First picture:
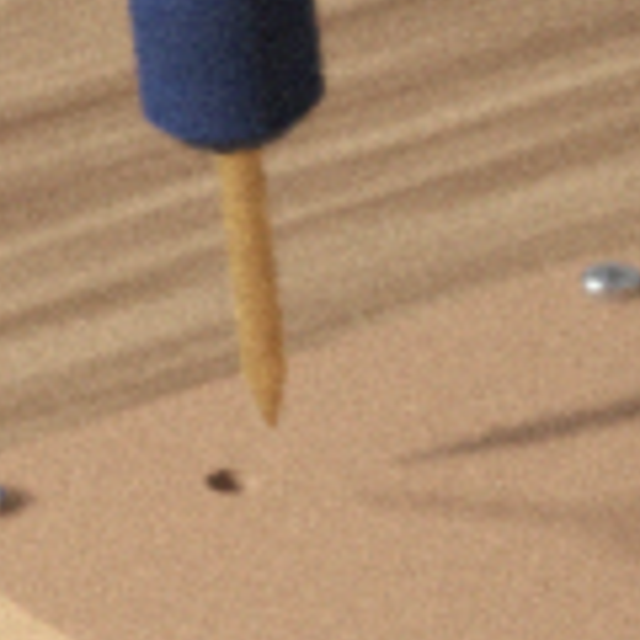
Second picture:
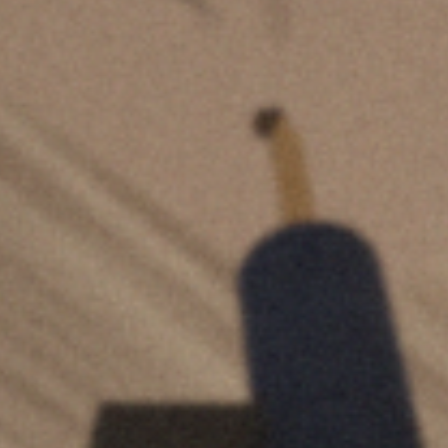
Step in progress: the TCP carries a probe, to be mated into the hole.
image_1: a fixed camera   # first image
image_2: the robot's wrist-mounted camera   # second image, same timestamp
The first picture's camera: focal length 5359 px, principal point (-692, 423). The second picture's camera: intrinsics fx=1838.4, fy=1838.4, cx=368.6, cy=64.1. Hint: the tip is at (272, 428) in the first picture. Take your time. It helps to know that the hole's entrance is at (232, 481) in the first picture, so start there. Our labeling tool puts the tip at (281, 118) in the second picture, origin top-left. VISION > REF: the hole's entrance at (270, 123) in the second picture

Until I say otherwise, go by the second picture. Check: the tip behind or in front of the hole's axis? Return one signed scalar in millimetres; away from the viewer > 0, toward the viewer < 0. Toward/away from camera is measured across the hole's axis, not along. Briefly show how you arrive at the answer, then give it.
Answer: The second picture: tip at (281, 118), hole at (270, 123)
The first picture: tip at (272, 428), hole at (232, 481)
Let g be the gap along the axis, d the offset away from the second picture's camera, and s the offset to the right in the second picture
s ≈ 1.0 mm
In the second picture it looks -0.5 mm out along the axis: 0.46 g + 0.89 d - 0.01 s = -0.5
In the first picture it looks 3.4 mm out along the axis: 0.89 g + 0.12 d - 0.43 s = 3.4
Solving: g = 4.7 mm, d = -3.0 mm
Answer: -3.0
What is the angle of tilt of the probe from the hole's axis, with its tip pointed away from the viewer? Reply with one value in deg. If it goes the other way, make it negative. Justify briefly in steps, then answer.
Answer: Tip at (281, 118)
30 mm back along its center line: (318, 327)
If it were straight, that would be at (278, 306)
The difference has a component of 21.4 px away from the viewer
At about 11.55 px/mm, that's 21.4 / 11.55 = 1.9 mm
Its back end leans asin(1.9 / 30) = 4° that way, so its tip points toward the viewer
Answer: -4
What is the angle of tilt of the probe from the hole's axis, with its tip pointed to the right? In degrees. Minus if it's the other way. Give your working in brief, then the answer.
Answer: Tip at (281, 118)
30 mm back along its center line: (318, 327)
If it were straight, that would be at (278, 306)
The difference has a component of 40.7 px to the right
At about 13.7 px/mm, that's 40.7 / 13.7 = 3.0 mm
Its back end leans asin(3.0 / 30) = 6° that way, so its tip points to the left
Answer: -6
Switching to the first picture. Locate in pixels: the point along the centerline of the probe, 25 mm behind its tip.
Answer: (231, 86)
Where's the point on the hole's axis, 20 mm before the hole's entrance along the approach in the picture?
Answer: (226, 200)
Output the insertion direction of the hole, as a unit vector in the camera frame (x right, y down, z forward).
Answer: [0.09, 0.90, 0.43]
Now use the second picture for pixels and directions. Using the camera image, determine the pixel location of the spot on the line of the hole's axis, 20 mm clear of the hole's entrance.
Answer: (266, 238)
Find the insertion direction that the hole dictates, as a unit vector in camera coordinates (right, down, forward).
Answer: [-0.03, -0.43, 0.90]
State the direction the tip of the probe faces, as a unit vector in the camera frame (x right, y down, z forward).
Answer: [-0.13, -0.49, 0.86]
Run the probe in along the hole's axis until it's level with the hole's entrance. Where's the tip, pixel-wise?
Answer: (282, 94)
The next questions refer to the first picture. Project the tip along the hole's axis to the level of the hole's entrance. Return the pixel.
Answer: (273, 492)
